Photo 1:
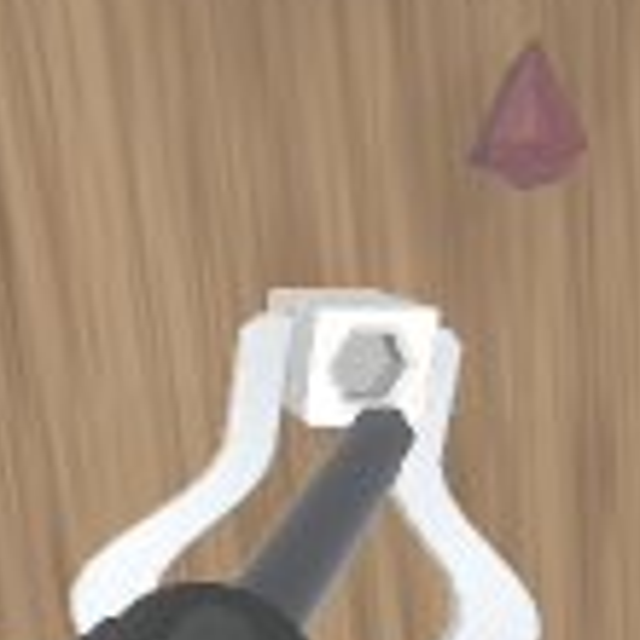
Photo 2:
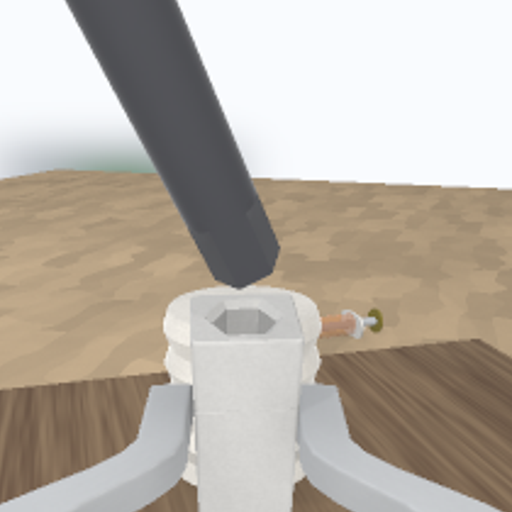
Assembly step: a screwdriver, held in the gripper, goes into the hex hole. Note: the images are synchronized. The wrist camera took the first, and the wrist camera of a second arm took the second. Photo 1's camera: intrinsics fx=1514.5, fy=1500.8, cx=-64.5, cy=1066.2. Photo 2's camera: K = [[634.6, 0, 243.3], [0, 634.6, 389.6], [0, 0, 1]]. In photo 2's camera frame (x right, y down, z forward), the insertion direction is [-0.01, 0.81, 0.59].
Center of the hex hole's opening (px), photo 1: (371, 368)
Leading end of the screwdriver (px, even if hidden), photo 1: (381, 437)
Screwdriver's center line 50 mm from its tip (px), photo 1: (281, 586)
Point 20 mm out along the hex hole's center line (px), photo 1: (404, 385)
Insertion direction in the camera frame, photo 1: [0.04, -0.51, 0.86]
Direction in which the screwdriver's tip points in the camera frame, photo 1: [0.42, -0.61, 0.67]
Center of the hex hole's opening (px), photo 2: (244, 315)
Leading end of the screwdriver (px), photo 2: (249, 267)
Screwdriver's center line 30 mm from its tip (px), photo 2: (141, 42)
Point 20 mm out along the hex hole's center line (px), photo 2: (246, 185)
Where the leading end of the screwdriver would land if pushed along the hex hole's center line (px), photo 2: (248, 341)
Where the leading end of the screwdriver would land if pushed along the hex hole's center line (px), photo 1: (363, 425)

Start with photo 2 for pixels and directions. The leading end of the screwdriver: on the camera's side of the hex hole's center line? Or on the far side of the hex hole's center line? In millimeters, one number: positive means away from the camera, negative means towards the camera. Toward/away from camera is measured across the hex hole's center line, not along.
-7.4

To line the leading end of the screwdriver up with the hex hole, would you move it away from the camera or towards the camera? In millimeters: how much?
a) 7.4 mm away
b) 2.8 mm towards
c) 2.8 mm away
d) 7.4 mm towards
a

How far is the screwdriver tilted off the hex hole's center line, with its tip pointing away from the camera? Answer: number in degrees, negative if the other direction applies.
14

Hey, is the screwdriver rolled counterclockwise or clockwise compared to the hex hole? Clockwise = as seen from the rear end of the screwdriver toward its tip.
Counterclockwise

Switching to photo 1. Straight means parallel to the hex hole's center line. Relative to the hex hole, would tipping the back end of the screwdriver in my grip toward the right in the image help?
Yes

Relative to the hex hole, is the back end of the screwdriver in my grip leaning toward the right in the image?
No
